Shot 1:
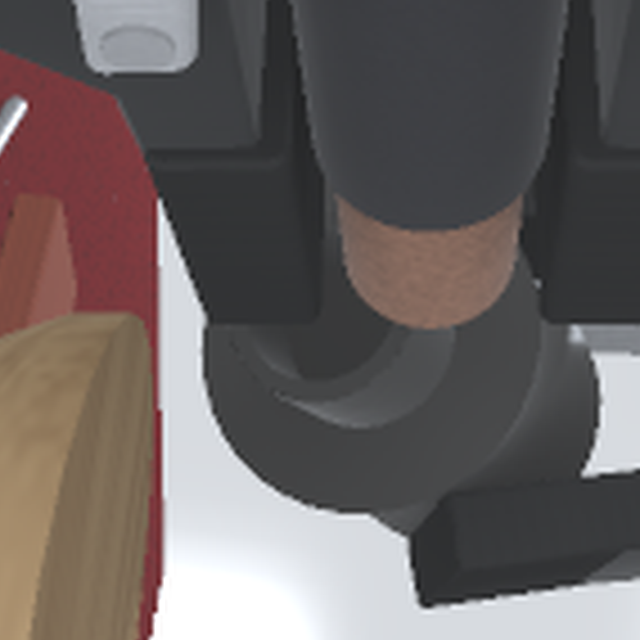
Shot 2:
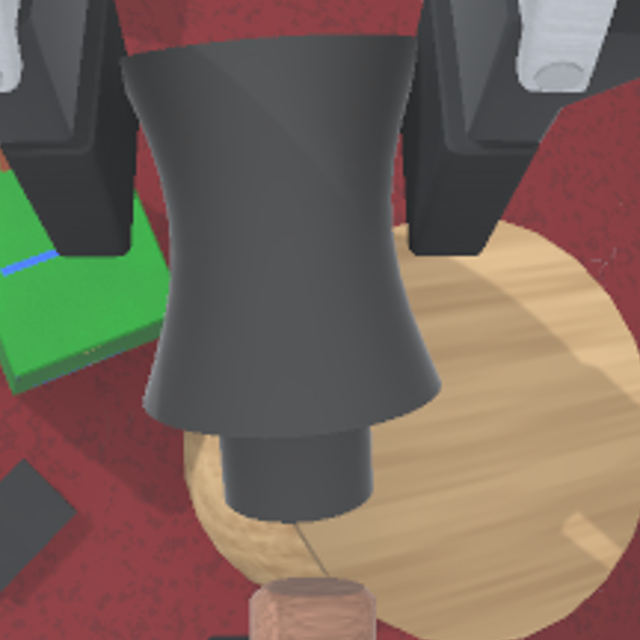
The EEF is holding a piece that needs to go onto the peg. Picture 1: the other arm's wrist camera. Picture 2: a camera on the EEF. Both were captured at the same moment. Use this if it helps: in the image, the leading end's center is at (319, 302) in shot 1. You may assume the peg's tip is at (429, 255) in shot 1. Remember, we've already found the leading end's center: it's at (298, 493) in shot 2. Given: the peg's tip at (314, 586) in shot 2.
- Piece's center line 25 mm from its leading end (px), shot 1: (386, 351)
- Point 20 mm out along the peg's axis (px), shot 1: (429, 327)
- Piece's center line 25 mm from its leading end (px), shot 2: (287, 328)
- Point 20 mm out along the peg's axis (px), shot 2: (316, 441)
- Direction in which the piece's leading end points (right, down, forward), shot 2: [0.07, 0.98, 0.17]
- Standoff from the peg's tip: 11.7 mm
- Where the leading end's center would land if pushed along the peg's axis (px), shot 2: (297, 570)
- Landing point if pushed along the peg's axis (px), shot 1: (311, 258)
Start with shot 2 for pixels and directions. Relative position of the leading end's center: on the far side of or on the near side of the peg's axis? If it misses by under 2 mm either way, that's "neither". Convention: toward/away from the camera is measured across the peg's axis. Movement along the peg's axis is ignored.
Far side
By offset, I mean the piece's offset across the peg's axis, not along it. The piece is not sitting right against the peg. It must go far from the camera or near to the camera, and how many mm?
Near to the camera, by 11.8 mm.
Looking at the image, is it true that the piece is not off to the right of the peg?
Yes
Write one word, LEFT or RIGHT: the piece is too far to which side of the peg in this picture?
LEFT
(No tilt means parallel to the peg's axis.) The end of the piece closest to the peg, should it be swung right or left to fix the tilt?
It should be swung left.
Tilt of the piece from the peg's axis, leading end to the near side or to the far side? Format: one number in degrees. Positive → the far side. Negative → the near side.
17
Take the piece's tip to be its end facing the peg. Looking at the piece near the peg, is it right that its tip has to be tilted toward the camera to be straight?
Yes
